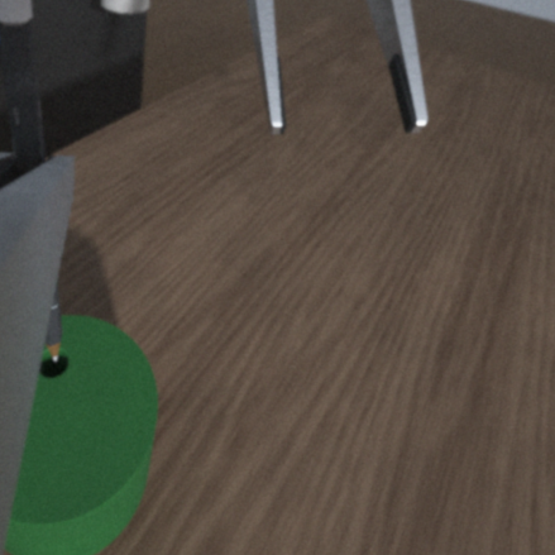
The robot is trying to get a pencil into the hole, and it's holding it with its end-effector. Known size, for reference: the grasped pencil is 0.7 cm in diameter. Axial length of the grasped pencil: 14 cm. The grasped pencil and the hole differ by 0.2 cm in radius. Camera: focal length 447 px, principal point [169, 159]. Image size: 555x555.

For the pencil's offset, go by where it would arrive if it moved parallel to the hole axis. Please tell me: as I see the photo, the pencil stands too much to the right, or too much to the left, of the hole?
Too much to the right
